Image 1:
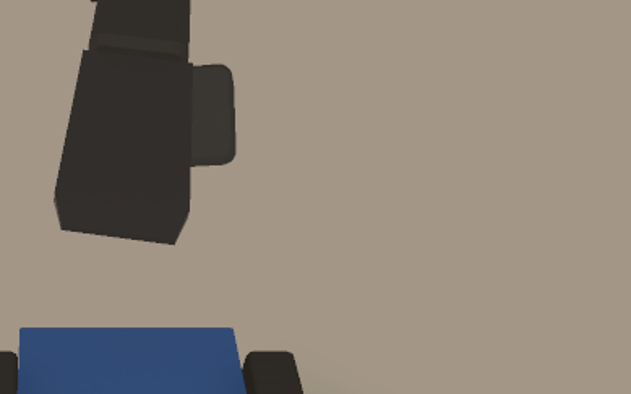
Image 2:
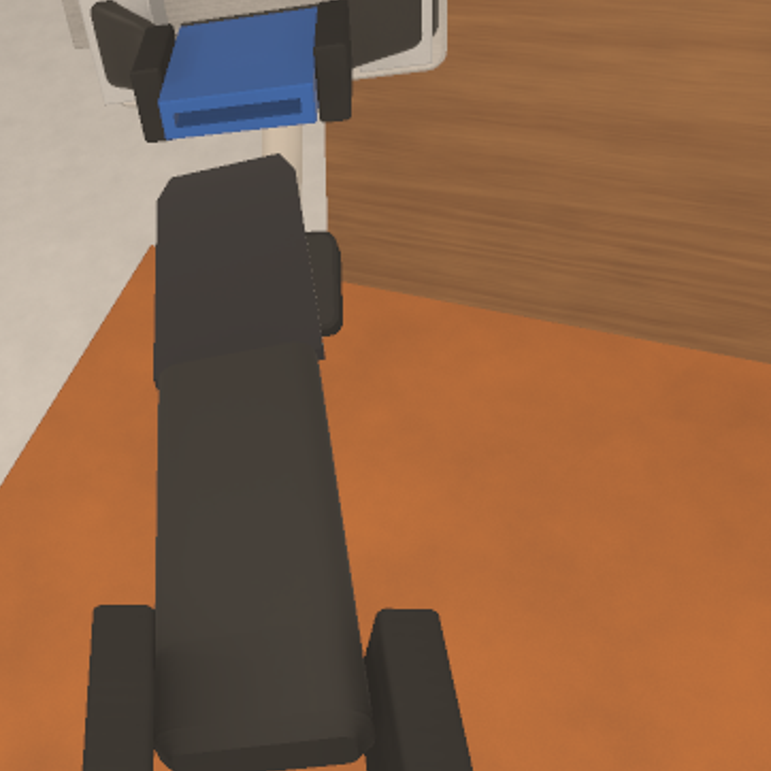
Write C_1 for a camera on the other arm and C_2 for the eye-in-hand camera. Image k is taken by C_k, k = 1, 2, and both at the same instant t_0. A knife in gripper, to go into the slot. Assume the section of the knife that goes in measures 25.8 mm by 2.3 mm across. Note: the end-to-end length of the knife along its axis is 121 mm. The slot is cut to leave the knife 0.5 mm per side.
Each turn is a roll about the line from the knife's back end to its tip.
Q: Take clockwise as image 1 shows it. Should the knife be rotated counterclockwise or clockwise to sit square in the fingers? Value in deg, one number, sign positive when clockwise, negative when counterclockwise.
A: -15
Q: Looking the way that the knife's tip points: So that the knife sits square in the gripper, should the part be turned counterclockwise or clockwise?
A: Clockwise
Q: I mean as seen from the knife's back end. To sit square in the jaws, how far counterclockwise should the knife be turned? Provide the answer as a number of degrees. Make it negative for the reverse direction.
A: -15
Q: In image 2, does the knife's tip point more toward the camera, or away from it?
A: Away
